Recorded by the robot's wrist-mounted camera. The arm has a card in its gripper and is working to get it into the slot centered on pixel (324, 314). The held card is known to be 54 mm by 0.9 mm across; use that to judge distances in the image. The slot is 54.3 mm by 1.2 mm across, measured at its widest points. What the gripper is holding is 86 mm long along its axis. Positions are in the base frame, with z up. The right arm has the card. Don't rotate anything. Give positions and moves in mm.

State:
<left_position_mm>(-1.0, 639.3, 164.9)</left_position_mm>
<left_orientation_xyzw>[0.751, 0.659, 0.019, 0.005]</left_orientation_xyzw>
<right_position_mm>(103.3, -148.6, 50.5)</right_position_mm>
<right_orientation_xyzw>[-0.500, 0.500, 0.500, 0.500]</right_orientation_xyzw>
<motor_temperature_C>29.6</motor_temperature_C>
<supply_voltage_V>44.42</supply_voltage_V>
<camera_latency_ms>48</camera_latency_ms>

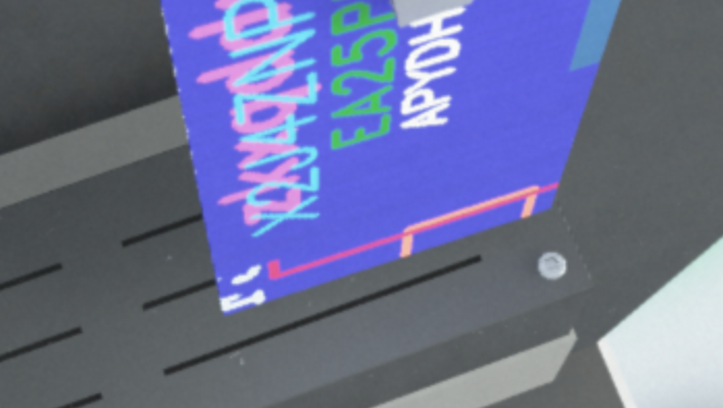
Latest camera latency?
48 ms
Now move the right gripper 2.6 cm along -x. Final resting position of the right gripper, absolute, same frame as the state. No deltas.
(77.3, -148.6, 50.5)
